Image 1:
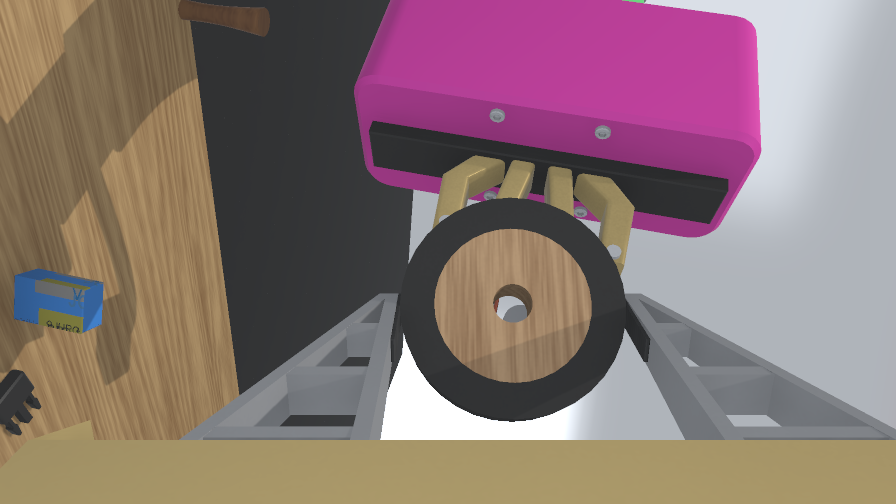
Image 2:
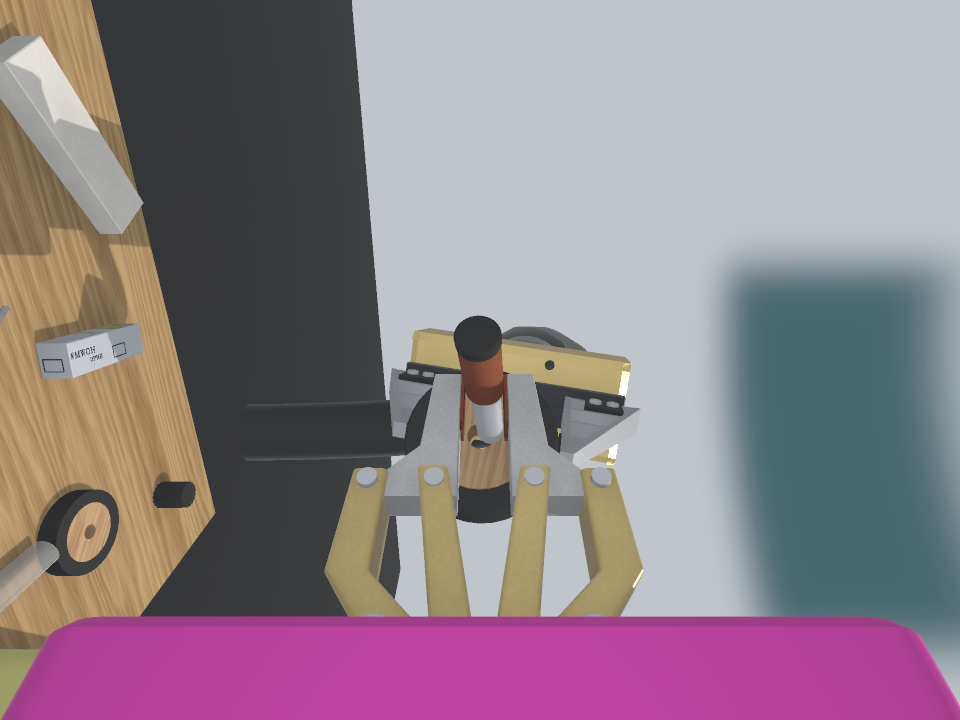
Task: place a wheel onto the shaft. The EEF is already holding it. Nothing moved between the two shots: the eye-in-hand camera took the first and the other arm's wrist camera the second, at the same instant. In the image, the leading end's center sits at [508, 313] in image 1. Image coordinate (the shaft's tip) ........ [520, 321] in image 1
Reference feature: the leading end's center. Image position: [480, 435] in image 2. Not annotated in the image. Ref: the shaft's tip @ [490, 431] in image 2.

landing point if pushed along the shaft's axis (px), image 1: [508, 314]
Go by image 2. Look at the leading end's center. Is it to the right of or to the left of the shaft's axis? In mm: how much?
3.4 mm left
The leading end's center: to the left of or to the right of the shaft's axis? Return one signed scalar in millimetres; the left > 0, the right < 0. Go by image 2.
+3.4
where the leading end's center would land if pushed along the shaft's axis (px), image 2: [480, 434]
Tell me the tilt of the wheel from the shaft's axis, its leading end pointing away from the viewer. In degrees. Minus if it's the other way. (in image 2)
0
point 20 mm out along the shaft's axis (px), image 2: [493, 451]
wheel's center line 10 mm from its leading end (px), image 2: [482, 446]
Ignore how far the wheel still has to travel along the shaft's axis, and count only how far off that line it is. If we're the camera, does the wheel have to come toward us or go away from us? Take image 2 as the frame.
away from us
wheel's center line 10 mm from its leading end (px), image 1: [512, 305]
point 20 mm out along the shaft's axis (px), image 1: [530, 305]
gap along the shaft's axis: 1.0 mm
